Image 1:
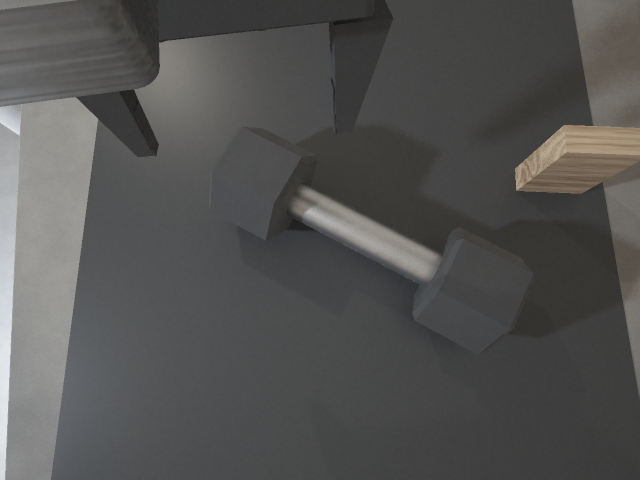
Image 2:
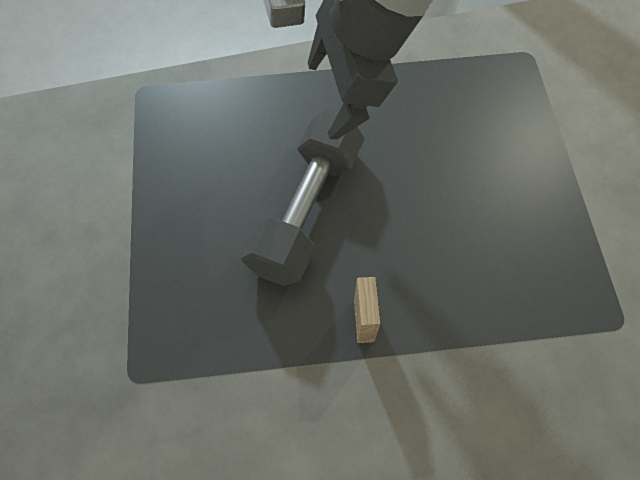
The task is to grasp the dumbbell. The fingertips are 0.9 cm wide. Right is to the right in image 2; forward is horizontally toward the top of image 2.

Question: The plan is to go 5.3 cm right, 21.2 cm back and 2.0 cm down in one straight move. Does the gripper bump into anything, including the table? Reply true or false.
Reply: false
